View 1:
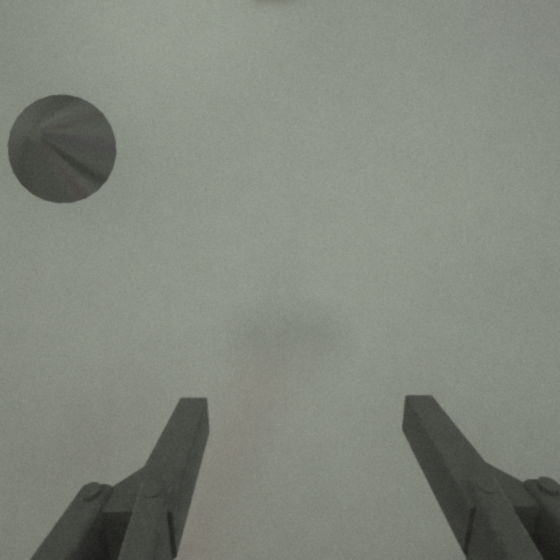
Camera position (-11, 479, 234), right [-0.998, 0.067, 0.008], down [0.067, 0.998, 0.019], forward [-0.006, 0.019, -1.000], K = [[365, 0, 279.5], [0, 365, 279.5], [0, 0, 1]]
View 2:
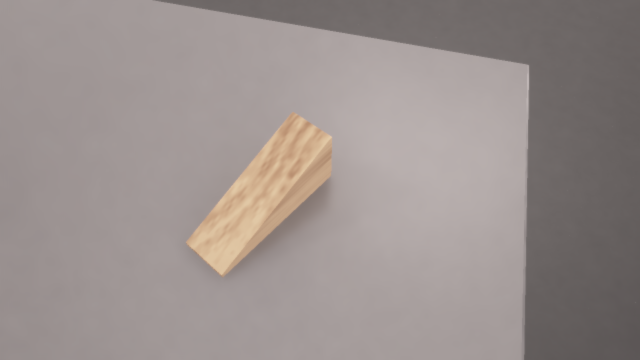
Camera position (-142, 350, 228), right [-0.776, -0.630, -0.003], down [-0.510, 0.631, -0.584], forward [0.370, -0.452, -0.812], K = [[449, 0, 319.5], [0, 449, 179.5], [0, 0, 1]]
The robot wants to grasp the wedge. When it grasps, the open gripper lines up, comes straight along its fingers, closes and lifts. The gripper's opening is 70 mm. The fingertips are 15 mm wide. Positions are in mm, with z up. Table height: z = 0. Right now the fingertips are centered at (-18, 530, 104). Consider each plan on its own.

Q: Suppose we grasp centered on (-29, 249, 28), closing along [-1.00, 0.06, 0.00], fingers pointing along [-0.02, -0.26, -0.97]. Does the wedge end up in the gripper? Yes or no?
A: No

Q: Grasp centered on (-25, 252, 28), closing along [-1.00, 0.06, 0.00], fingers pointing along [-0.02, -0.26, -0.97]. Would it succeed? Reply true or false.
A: false

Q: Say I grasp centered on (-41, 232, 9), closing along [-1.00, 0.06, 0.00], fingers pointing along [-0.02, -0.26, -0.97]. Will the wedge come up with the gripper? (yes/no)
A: yes

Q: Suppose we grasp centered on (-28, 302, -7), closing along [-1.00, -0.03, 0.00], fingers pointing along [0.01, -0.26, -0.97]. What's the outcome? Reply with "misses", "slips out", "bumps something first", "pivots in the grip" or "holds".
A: bumps something first

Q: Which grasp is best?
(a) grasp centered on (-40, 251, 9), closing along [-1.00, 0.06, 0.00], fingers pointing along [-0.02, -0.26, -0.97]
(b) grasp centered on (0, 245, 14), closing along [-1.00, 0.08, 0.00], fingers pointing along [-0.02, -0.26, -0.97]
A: (a)

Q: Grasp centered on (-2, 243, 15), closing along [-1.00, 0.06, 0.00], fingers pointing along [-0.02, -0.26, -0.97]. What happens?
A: A finger hits the wedge on the way in.
